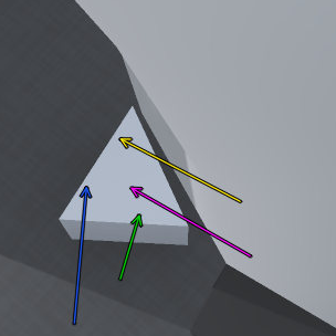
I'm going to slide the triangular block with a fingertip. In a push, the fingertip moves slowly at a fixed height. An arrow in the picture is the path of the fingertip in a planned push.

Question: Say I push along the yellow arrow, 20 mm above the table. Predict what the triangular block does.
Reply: It slides, and turns counterclockwise by about 30° (seen from above).
